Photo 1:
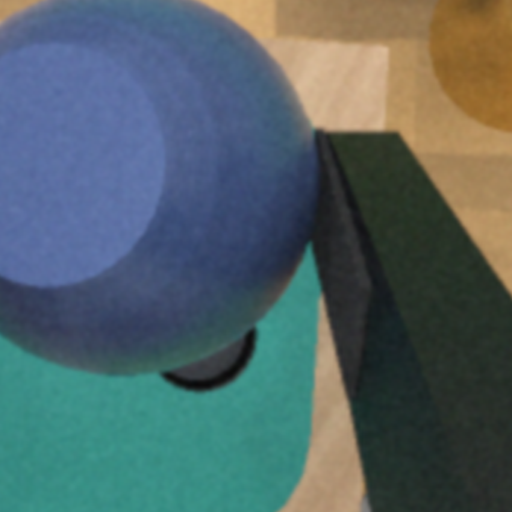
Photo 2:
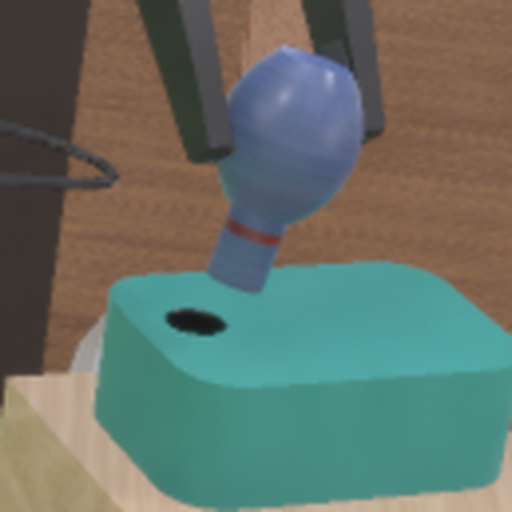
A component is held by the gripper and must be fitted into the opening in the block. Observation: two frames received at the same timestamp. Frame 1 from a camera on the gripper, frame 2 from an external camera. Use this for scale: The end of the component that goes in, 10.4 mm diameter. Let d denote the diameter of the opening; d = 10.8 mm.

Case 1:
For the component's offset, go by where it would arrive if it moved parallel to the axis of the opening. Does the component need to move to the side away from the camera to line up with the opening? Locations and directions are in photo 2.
Yes

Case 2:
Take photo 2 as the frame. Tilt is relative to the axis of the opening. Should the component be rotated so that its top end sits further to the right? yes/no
no

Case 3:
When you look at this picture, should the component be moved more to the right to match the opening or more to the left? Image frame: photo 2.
left

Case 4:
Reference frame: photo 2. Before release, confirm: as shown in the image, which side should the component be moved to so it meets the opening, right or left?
Left

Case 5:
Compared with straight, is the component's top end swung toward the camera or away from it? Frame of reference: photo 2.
The top end is swung away from the camera.

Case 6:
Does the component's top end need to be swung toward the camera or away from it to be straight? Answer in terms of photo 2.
The top end needs to be swung toward the camera.

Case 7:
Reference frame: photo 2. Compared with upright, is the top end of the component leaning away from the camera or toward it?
away
